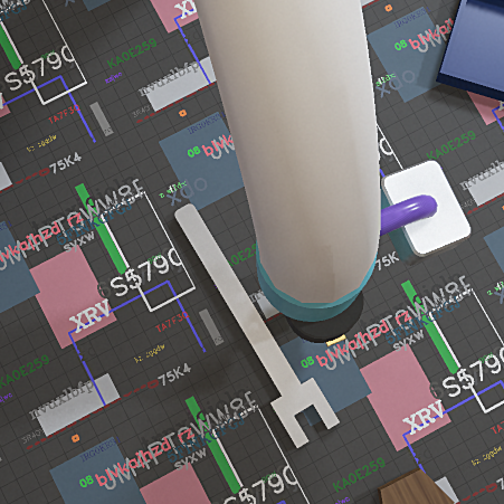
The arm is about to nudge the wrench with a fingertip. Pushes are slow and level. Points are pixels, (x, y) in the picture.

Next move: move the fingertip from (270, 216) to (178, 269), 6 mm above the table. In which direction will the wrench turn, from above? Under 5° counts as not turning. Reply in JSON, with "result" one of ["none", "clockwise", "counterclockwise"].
{"result": "counterclockwise"}
